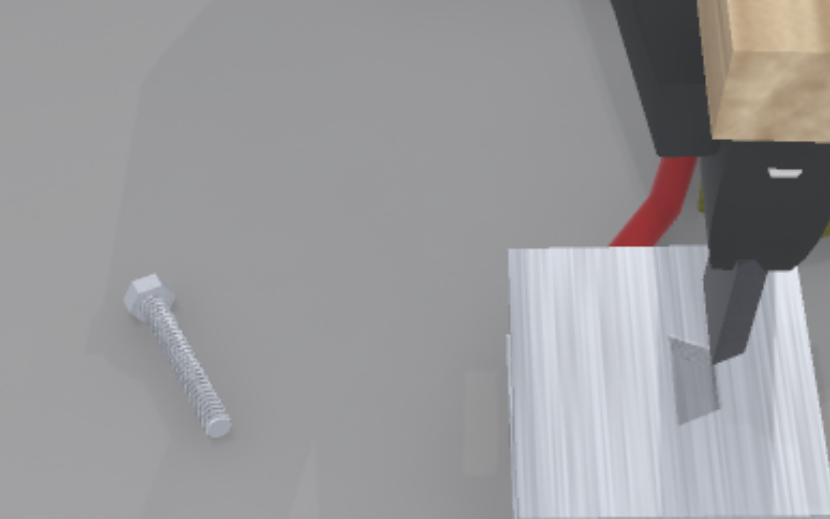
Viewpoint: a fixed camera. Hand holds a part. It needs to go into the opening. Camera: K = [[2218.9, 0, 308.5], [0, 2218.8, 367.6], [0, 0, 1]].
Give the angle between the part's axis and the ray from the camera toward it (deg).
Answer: 38 deg
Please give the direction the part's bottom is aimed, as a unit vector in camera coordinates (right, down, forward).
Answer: [-0.01, 0.59, 0.81]
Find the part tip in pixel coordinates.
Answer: (723, 324)
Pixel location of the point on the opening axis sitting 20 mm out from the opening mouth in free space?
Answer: (707, 269)
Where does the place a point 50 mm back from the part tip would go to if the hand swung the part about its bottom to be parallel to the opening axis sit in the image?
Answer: (761, 9)
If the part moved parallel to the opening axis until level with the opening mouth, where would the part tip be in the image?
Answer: (717, 373)
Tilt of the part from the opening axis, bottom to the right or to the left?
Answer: Left
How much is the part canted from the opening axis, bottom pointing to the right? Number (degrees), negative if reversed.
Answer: -5
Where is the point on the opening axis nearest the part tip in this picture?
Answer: (700, 329)
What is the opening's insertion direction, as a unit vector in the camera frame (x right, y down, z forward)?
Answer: [0.06, 0.67, 0.74]
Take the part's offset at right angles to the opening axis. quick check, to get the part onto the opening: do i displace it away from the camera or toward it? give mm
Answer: toward the camera, 1.2 mm
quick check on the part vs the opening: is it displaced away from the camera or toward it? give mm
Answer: away from the camera, 1.2 mm
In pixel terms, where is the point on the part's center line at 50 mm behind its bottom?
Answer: (800, 42)
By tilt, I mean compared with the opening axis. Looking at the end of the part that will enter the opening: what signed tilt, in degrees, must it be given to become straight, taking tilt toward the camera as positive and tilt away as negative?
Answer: 5°
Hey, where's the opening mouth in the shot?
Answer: (695, 378)
